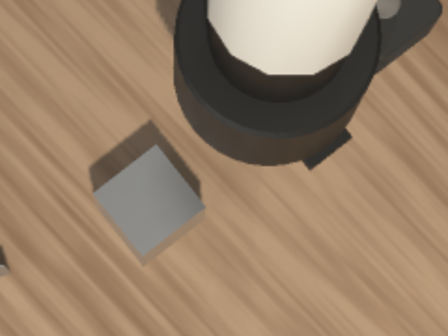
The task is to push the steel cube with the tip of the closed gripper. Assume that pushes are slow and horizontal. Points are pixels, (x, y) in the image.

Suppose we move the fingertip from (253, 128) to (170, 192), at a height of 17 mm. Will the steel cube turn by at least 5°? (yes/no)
no

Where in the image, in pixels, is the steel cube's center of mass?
(149, 206)

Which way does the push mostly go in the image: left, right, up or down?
left
